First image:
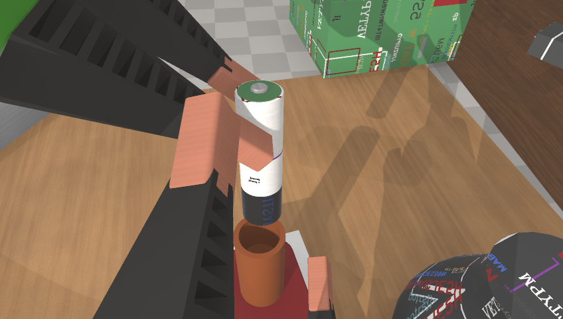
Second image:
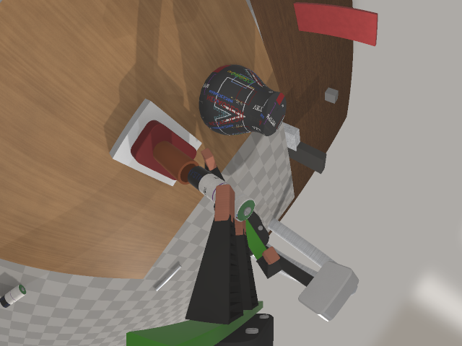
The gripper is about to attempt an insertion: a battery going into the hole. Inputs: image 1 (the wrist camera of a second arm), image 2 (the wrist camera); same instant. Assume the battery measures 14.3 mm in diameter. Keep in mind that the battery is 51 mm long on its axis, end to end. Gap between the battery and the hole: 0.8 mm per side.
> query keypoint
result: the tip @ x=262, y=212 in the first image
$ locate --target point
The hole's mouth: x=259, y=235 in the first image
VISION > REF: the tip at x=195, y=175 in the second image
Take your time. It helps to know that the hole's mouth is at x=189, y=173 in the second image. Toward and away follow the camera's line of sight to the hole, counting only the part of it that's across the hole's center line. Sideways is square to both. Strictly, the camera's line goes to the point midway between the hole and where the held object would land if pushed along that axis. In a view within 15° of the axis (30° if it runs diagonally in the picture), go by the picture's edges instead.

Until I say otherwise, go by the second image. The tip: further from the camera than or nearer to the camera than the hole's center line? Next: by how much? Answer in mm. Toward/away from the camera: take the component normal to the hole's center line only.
Nearer, 3 mm
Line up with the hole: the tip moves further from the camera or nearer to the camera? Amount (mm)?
Further, 3 mm
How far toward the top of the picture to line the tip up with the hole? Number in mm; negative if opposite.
-2
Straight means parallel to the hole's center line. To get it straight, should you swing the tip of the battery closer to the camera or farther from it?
closer
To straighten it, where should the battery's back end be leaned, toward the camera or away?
It should be leaned away from the camera.
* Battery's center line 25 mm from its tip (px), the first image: x=260, y=158
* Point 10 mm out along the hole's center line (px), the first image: x=258, y=219
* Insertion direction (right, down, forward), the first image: [-0.01, 0.69, 0.72]
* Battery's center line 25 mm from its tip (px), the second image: x=217, y=190
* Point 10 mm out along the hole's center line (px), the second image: x=197, y=179
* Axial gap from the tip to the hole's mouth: 10 mm
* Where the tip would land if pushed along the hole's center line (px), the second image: x=188, y=169
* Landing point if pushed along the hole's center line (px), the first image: x=262, y=226
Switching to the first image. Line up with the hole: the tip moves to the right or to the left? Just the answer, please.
Left
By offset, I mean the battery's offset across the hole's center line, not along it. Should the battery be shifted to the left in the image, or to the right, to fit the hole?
It should be shifted to the left.
